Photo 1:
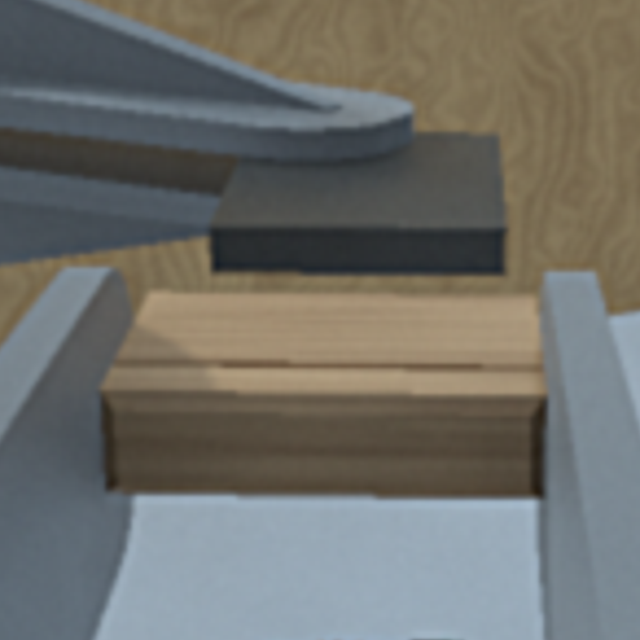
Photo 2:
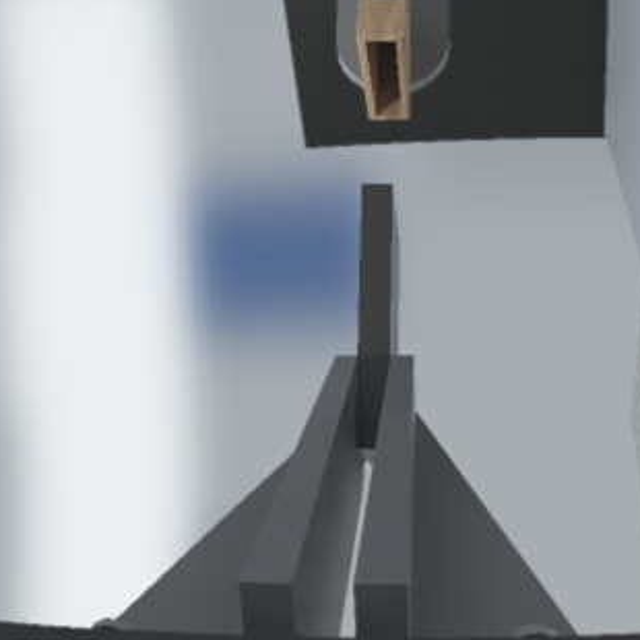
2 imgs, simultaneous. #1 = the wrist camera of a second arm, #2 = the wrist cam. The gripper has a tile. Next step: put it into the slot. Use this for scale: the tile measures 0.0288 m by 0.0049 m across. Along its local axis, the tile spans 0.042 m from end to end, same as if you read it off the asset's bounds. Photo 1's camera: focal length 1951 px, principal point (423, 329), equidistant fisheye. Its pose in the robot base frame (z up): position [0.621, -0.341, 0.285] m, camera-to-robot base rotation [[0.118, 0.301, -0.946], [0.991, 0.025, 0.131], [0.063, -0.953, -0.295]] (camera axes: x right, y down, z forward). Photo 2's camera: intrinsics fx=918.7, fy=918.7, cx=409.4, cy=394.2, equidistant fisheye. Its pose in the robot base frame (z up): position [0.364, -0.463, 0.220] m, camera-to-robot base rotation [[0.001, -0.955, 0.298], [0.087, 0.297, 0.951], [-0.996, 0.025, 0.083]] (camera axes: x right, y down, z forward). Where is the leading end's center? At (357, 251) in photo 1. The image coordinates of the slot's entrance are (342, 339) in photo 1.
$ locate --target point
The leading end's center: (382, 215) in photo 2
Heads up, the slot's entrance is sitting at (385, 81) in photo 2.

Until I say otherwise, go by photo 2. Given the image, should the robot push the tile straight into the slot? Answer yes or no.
Yes. It's lined up and straight, so slide it straight in.
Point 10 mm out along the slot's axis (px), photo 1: (348, 303)
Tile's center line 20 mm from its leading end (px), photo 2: (380, 326)
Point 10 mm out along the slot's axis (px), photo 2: (384, 129)
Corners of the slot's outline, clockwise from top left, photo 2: (365, 41), (396, 40), (402, 116), (375, 117)
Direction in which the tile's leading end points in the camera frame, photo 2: [0.01, -0.99, 0.16]
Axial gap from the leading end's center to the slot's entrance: 26.6 mm
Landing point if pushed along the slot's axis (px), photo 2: (384, 81)
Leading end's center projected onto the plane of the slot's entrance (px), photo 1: (341, 338)
